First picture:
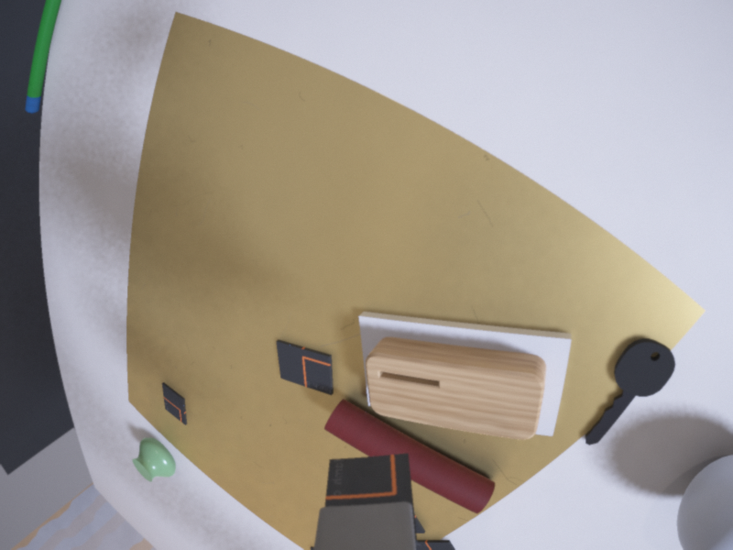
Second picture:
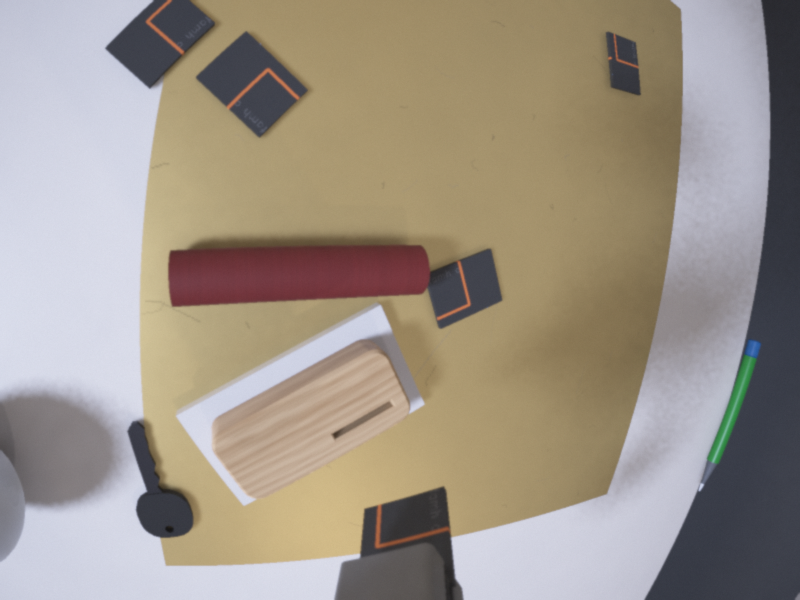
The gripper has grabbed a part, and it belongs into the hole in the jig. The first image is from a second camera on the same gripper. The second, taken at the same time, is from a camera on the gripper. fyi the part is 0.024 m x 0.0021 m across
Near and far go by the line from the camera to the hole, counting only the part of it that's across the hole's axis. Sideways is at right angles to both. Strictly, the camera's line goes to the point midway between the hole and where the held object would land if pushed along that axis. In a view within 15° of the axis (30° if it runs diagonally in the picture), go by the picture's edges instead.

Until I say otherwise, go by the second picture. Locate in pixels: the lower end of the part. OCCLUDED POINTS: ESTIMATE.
[404, 499]

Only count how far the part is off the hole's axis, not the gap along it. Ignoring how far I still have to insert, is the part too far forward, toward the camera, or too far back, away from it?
It's too far back.

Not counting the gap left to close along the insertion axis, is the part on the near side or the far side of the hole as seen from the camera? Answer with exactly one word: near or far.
far

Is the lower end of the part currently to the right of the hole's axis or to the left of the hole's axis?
Left

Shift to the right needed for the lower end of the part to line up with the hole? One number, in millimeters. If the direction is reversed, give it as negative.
4

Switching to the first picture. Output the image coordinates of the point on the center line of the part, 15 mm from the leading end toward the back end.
[369, 496]

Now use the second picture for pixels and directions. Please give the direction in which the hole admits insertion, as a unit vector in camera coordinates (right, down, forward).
[-0.39, -0.21, 0.90]

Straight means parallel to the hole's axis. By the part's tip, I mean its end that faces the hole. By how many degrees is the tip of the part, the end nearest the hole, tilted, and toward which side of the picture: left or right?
24° to the right

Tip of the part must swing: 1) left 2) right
1

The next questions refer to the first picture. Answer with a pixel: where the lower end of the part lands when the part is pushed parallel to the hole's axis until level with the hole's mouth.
[417, 378]

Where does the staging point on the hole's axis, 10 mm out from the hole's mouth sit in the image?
[398, 394]

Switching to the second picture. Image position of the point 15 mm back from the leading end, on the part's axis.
[404, 541]

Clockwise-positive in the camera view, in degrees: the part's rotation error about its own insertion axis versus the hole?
-2°

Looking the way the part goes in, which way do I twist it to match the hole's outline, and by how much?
Clockwise, 2°

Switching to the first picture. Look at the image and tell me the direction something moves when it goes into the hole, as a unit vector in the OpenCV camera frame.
[0.41, -0.35, 0.84]

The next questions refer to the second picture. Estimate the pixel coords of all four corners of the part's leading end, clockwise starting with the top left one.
[364, 508], [443, 485], [446, 490], [367, 512]

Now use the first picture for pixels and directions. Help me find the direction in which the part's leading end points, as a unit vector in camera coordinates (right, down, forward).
[0.00, -0.37, 0.93]

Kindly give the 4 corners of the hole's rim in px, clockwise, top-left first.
[379, 371], [438, 381], [438, 387], [379, 377]

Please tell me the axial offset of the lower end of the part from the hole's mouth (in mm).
45 mm

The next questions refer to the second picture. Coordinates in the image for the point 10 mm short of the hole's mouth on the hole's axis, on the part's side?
[372, 433]

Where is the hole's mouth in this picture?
[363, 420]

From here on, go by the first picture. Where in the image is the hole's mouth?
[408, 379]

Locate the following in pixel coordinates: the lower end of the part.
[369, 458]

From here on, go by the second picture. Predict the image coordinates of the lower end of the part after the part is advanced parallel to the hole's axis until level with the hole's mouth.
[355, 428]

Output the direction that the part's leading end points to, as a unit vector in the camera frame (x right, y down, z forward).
[0.00, -0.37, 0.93]

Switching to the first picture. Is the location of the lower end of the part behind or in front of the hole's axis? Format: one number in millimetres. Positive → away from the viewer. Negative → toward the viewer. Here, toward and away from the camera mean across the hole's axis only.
-3

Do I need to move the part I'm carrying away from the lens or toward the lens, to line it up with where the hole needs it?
I need to move it away from the lens.

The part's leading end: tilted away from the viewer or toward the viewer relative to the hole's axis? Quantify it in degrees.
Away, 11°
